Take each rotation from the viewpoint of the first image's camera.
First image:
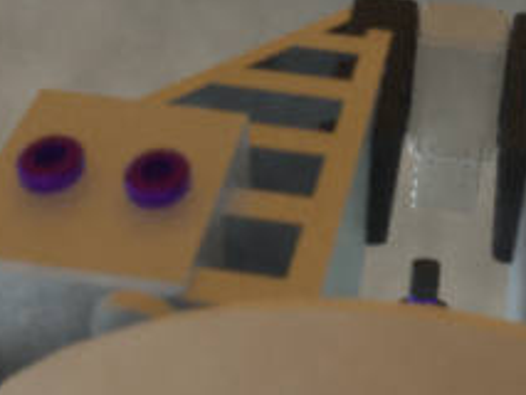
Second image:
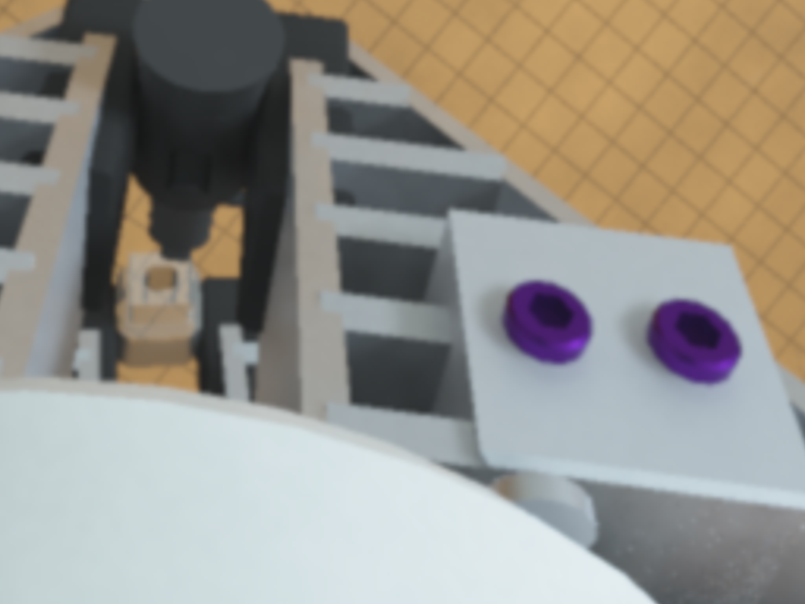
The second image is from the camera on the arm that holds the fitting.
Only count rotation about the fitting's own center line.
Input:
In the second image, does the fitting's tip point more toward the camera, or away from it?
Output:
Away

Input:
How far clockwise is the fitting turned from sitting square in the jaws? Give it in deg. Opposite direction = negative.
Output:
0
